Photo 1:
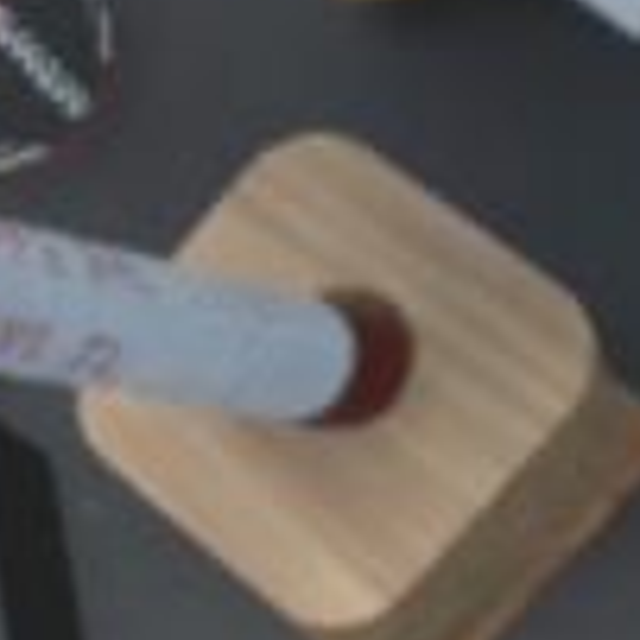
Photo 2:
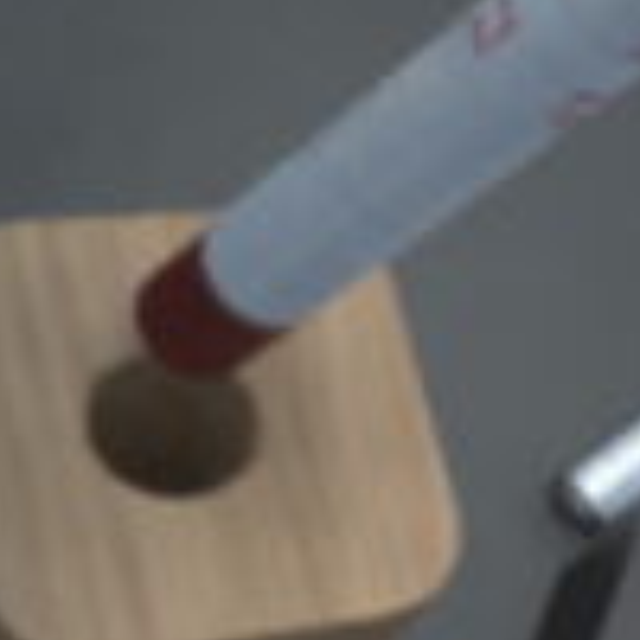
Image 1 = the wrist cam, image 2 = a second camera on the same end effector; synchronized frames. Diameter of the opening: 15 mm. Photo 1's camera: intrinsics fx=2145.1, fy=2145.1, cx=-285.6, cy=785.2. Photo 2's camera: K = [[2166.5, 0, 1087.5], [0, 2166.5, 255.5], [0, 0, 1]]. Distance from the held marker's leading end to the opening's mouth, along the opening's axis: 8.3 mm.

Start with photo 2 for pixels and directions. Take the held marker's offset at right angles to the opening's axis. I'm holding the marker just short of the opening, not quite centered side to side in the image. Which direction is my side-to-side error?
Leftward.

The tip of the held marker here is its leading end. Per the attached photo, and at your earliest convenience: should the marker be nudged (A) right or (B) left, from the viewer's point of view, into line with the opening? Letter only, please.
A

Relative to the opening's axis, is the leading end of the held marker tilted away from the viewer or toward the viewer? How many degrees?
Toward, 2.8 degrees

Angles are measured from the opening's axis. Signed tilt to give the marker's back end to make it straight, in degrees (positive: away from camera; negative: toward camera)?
-2.8°

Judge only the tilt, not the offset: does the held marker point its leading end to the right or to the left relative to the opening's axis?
Left

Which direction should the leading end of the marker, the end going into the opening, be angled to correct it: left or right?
right

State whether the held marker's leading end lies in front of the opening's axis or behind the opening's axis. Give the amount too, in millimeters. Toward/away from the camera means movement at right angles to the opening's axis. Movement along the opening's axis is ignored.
Behind, 5 mm

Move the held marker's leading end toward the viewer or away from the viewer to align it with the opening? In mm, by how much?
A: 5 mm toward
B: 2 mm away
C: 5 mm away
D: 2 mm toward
A
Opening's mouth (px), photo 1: (338, 357)
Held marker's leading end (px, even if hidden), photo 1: (358, 371)
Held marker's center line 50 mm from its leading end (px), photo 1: (87, 315)
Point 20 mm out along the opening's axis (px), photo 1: (296, 305)
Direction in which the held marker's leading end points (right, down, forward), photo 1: [0.67, -0.05, 0.74]
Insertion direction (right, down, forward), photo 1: [0.46, 0.07, 0.88]
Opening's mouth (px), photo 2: (174, 421)
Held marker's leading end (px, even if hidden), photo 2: (189, 326)
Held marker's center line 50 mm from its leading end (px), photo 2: (518, 71)
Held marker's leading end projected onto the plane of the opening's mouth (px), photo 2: (168, 370)
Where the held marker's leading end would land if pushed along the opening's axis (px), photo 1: (373, 390)

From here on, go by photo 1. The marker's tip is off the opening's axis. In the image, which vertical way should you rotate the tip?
Down

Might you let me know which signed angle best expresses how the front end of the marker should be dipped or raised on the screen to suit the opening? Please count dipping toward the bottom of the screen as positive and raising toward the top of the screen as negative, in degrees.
+6.5°

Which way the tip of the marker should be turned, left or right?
It should be turned to the left.

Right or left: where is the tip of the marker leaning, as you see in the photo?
right

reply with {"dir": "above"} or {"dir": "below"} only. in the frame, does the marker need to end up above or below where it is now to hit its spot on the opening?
{"dir": "above"}

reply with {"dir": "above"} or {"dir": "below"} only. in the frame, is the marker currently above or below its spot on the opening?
{"dir": "below"}
